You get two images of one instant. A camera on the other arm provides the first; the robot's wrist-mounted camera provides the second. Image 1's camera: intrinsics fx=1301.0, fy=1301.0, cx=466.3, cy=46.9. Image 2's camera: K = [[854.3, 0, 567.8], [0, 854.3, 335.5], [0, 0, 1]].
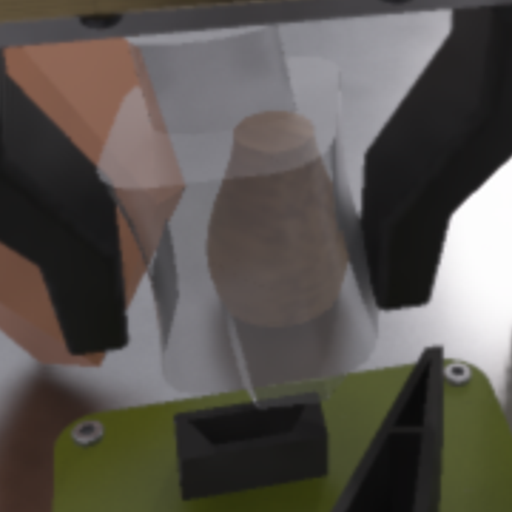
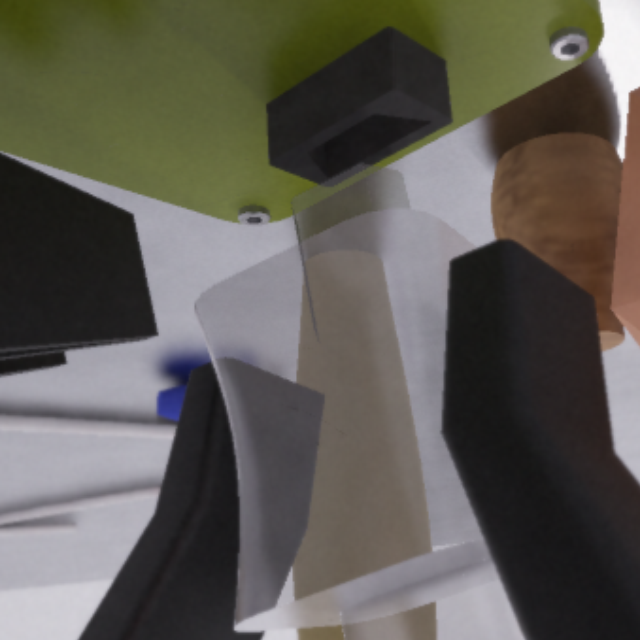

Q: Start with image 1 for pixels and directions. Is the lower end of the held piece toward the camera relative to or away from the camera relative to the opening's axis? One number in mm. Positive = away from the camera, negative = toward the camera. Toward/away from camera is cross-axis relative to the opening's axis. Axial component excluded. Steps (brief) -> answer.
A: Image 1: tip at (294, 393), opening at (250, 424)
Image 2: tip at (337, 187), opening at (359, 142)
Let g be the gap along the axis, d the offset away from image 1's camera, and s the offset to the right in image 1
s ≈ 7.2 mm
In image 1 it looks 4.1 mm out along the axis: 0.73 g + 0.68 d - 0.02 s = 4.1
In image 2 it looks -3.3 mm across the axis (right is positive): 0.63 d - 0.77 s = -3.3
Solving: g = 2.5 mm, d = 3.6 mm
Answer: 3.6
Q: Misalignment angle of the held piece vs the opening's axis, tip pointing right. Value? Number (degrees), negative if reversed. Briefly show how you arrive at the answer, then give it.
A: Tip at (294, 393)
50 mm back along its center line: (228, 136)
If it were straight, that would be at (285, 126)
The difference has a component of 57.3 px left
At about 7.08 px/mm, that's 57.3 / 7.08 = 8.1 mm
Its tail end leans asin(8.1 / 50) = 9° that way, so its tip points right
Answer: 9
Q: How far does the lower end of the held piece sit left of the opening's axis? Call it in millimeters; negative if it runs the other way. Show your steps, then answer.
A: Tip at (294, 393), opening at (250, 424)
Gap along the axis ≈ 2.4 mm
Pushed straight in, it lands at (295, 404)
Its miss has a component of 45.5 px right
Scale that way ≈ 6.32 px/mm
Offset = 45.5 / 6.32 = 7.2 mm
Answer: -7.2
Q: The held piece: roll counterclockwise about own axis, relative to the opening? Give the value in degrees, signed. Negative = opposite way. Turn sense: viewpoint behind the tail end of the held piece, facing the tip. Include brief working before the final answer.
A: Across its tip, its midline runs from (247, 398) to (342, 388)
Matched to the opening, that would run from (247, 407) to (341, 380)
So it's rolled about 14° clockwise
Answer: -14
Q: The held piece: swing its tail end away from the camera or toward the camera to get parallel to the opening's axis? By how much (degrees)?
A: Away, 1 degree
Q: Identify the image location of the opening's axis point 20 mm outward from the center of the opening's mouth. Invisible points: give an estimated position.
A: (245, 324)
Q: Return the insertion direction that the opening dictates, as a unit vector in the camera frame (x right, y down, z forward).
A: [-0.03, 0.89, 0.46]
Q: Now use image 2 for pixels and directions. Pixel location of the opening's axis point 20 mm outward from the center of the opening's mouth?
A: (370, 289)
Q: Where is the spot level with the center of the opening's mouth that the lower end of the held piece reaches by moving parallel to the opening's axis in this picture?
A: (336, 171)
